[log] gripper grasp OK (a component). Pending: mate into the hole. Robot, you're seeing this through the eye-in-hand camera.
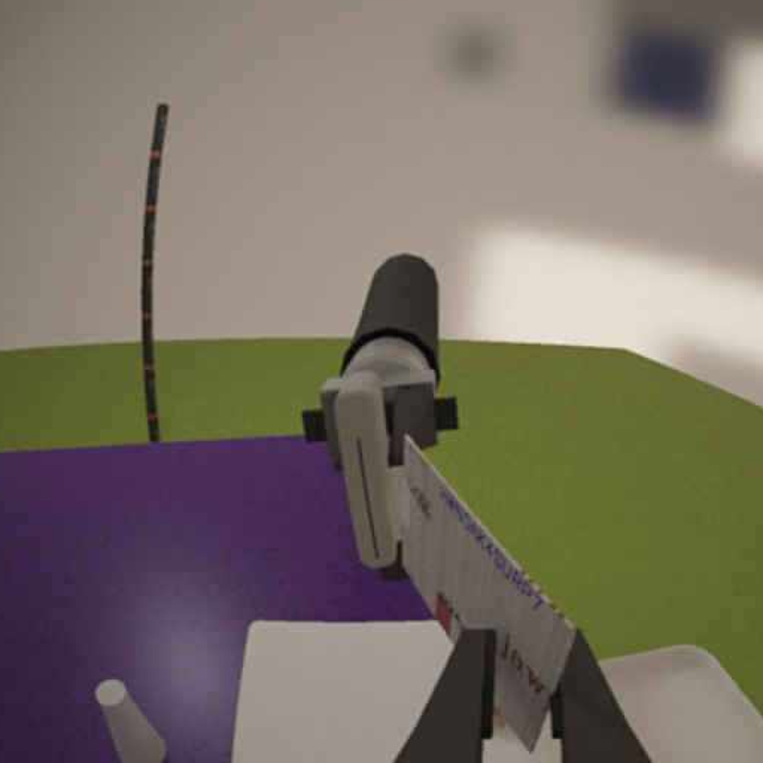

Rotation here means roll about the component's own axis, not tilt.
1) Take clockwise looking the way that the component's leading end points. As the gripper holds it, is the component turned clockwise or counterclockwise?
clockwise
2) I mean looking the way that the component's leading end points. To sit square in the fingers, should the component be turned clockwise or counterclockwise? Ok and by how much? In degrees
10° counterclockwise
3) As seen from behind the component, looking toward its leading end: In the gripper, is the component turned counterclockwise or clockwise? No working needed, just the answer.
clockwise
